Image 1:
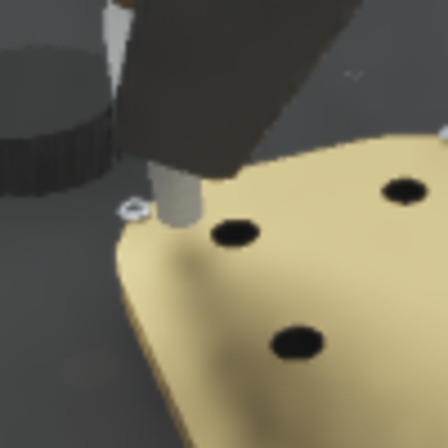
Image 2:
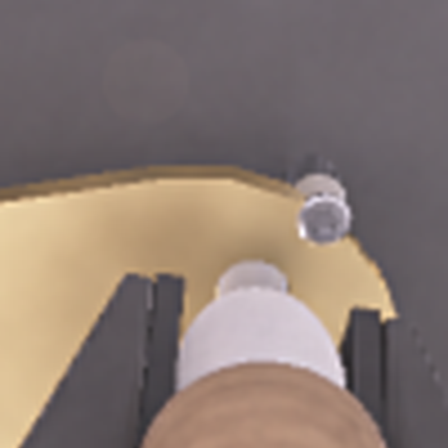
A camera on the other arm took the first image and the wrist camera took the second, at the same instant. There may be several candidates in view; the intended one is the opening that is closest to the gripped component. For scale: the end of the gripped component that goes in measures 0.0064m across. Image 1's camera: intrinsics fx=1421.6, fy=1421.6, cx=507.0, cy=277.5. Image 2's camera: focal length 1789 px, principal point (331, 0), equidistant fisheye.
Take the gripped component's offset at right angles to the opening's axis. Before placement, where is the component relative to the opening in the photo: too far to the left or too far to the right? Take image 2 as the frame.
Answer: It's too far to the right.
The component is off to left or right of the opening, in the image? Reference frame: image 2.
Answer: Right
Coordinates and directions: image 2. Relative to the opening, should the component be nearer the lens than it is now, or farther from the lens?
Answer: Farther
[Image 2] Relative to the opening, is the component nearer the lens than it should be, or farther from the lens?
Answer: Nearer
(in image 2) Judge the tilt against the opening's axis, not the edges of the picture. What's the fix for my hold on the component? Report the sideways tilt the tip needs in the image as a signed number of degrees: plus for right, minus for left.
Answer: -2°
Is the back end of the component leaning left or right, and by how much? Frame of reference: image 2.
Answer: Left, 2°
